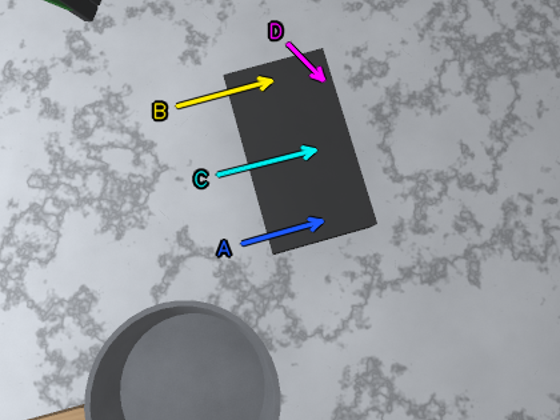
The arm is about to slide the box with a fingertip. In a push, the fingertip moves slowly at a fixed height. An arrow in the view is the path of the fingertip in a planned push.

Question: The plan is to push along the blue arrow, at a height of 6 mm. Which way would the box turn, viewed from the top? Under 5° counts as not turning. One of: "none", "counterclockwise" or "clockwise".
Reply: counterclockwise

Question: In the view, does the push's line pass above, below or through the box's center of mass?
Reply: Below it

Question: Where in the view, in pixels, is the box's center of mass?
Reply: [297, 152]

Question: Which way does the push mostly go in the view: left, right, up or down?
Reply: right

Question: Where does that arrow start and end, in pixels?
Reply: From [242, 243] to [321, 221]
